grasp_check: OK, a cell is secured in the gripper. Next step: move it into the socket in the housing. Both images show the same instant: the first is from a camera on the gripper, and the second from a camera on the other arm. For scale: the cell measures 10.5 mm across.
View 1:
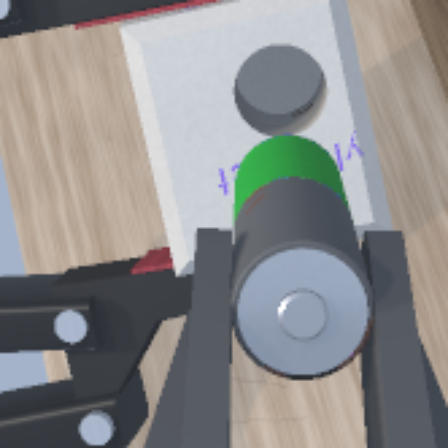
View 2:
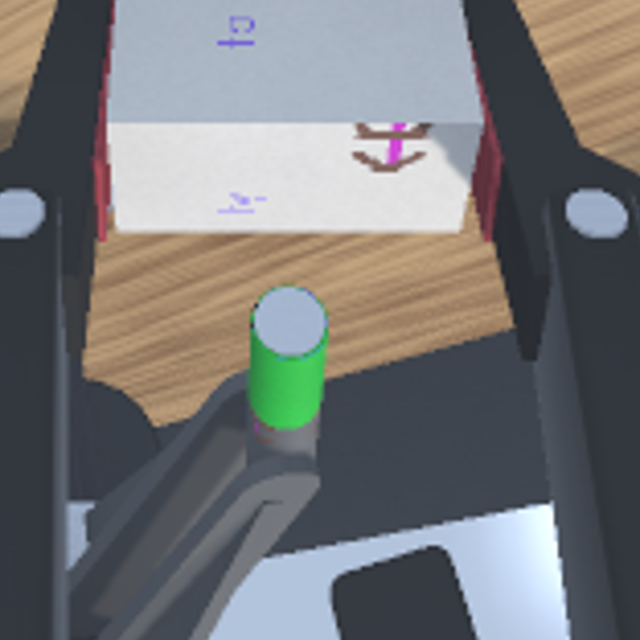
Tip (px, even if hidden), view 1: (288, 187)
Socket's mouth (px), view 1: (280, 91)
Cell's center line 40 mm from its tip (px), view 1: (301, 297)
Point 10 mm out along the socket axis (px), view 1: (282, 103)
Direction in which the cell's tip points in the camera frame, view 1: [0.03, -0.19, 0.98]
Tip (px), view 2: (289, 320)
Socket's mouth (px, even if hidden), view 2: (323, 91)
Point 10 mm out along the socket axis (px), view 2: (319, 146)
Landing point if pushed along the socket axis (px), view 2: (305, 96)
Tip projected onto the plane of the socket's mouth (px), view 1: (278, 107)
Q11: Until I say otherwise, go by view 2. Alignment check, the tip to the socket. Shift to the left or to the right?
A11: Right
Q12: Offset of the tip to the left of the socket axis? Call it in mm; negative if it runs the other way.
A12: 1.9
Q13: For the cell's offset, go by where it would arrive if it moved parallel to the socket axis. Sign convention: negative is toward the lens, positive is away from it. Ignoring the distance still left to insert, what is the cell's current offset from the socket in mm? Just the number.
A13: -0.9
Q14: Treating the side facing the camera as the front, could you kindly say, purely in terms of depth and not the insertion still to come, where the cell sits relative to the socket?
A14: In front of it
